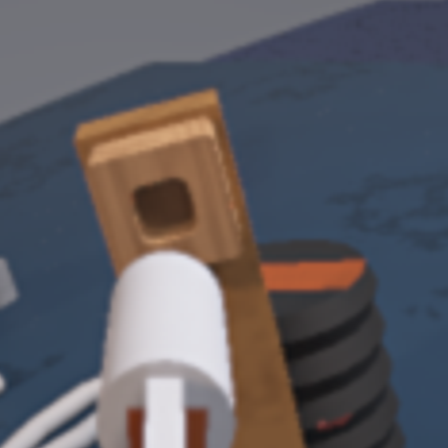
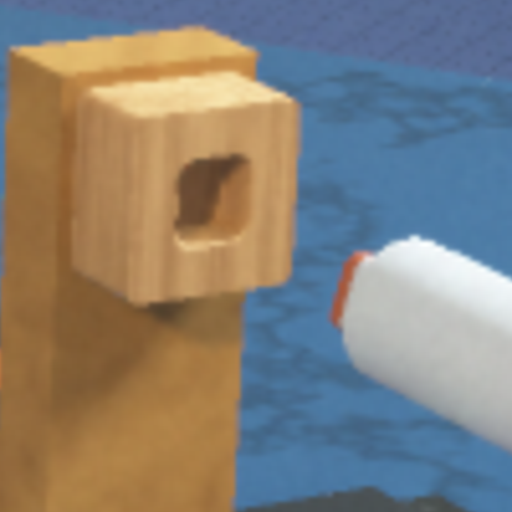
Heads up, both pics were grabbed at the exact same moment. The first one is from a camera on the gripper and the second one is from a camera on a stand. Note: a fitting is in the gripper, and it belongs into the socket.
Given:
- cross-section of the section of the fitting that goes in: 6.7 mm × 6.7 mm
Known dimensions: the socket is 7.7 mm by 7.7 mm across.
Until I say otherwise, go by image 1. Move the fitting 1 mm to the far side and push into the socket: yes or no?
No. That move goes the wrong way. Turn the fitting 15° counterclockwise, as seen from its tail end. Shift the fitting 1 mm to the near side. Then push it straight in.
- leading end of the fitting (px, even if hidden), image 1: (167, 289)
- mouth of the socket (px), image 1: (165, 210)
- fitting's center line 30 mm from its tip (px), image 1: (165, 426)
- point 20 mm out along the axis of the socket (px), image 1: (164, 264)
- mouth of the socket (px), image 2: (214, 201)
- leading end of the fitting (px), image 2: (367, 292)
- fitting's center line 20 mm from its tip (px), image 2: (503, 363)
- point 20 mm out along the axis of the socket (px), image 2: (338, 263)
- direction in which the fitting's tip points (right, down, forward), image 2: [-0.49, -0.32, 0.81]
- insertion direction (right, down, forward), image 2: [-0.49, -0.32, 0.81]
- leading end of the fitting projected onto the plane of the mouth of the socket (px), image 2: (213, 216)
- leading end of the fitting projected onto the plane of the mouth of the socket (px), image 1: (167, 220)
